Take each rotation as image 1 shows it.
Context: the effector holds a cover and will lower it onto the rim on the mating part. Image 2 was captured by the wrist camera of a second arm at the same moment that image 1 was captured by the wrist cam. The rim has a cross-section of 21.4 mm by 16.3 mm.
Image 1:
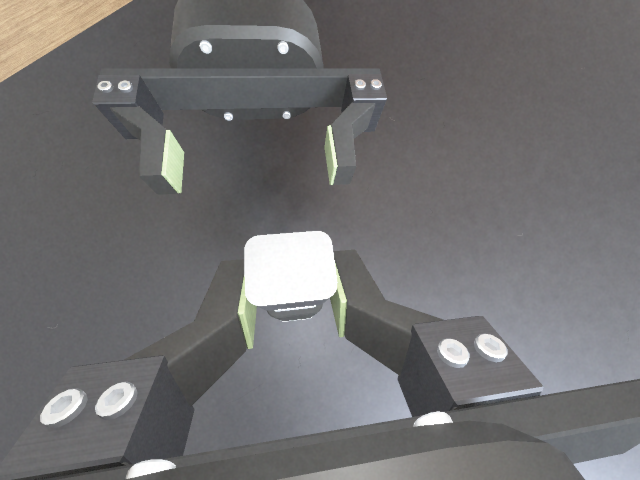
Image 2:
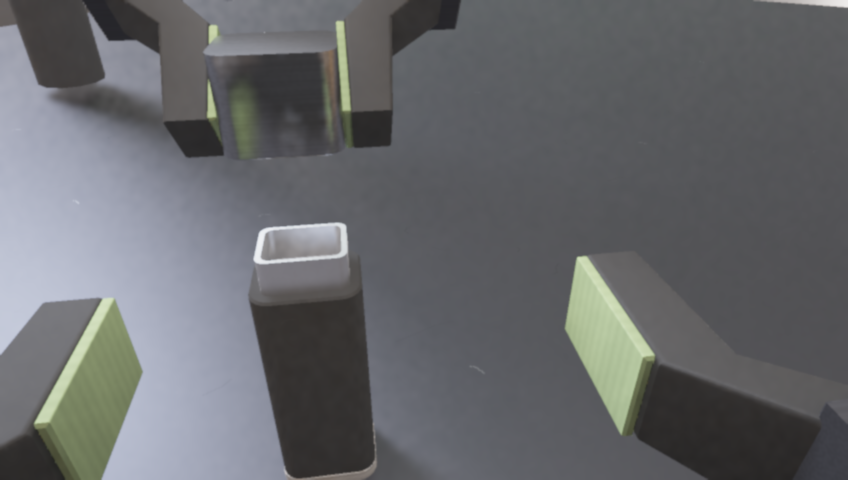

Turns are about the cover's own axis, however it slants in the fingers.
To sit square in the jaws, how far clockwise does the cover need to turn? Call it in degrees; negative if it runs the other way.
0.0
